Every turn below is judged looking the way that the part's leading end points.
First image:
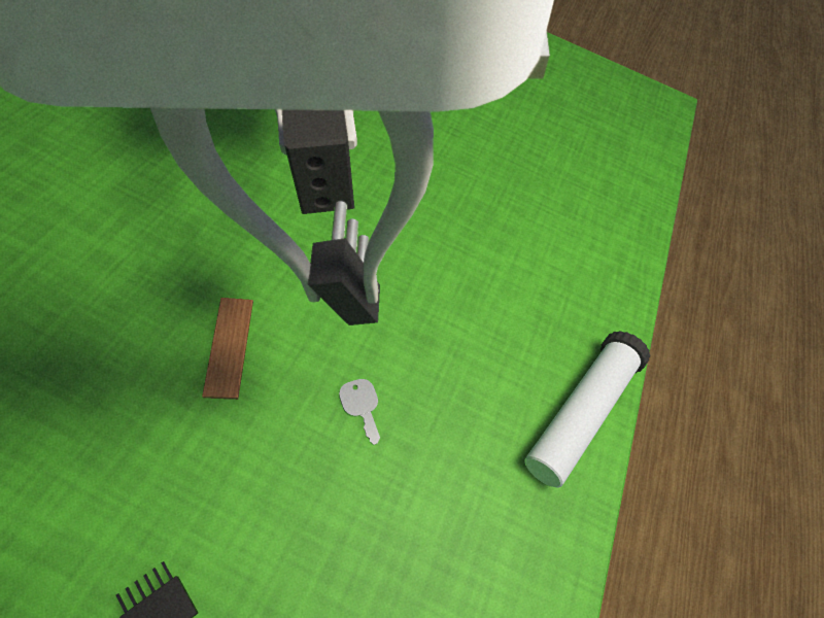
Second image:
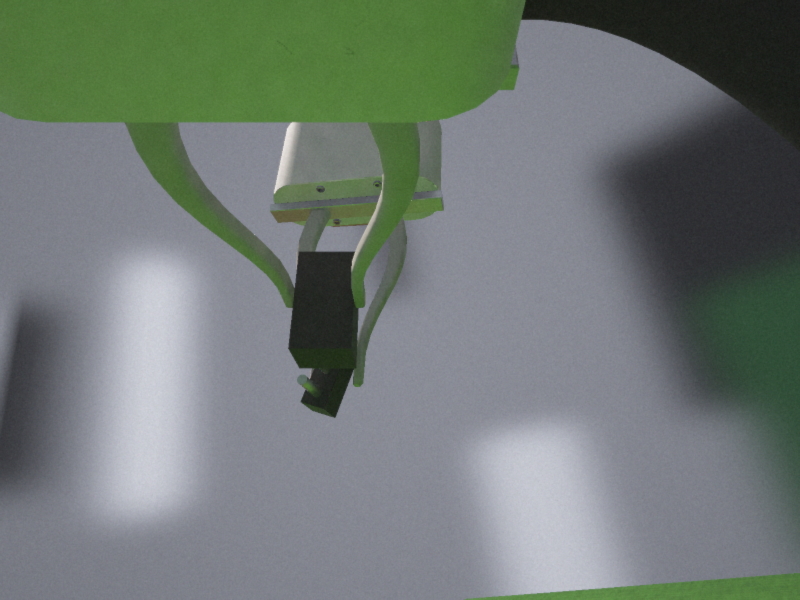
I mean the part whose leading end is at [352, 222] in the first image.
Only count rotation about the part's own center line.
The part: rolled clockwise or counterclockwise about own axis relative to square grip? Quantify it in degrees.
counterclockwise, 16.0°
